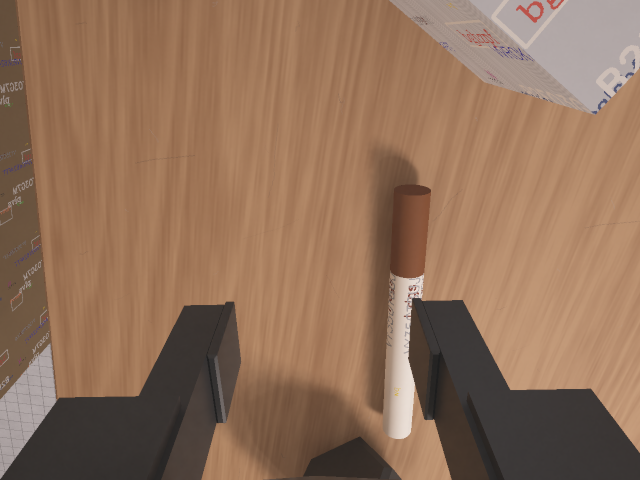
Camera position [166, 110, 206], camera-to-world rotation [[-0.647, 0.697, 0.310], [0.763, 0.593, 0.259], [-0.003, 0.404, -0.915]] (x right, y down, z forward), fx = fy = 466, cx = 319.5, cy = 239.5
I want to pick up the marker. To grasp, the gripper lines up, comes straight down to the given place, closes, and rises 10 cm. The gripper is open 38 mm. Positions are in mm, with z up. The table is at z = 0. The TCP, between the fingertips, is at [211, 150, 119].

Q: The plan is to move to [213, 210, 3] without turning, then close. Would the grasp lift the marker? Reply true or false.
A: true

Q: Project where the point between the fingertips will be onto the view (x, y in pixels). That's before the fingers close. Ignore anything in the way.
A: [416, 261]
